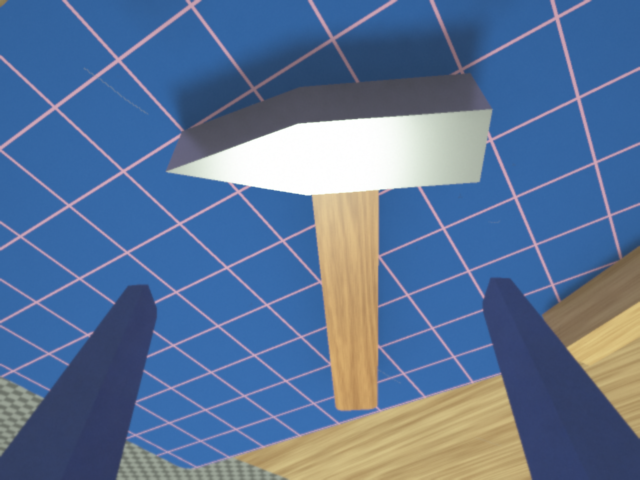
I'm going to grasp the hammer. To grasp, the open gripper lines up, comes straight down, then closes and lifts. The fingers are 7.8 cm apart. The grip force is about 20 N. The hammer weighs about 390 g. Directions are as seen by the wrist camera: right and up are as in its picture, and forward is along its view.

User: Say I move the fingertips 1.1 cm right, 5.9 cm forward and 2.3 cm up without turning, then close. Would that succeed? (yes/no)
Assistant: yes
